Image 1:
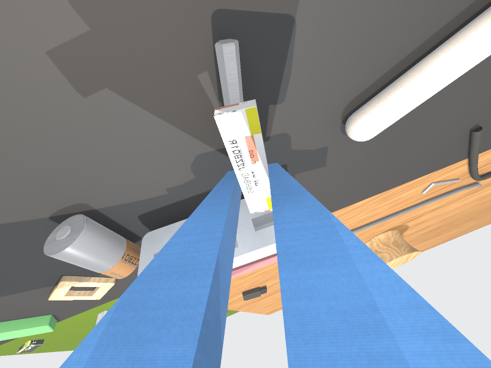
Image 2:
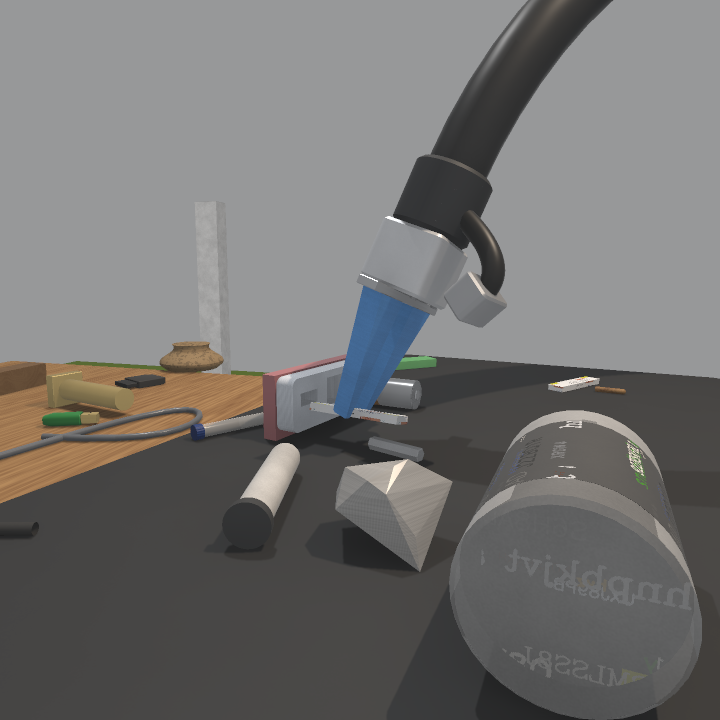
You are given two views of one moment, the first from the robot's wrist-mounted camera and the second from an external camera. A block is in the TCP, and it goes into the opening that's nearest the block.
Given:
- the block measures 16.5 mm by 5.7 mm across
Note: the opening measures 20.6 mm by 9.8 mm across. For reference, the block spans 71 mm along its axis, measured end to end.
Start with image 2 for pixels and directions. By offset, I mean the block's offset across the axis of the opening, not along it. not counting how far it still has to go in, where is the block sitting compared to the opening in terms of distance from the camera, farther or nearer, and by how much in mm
farther, 2.5 mm
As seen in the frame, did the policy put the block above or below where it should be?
Below
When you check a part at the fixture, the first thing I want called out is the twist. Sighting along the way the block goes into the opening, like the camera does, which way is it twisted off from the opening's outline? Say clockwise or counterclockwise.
clockwise
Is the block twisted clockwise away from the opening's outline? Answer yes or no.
Yes
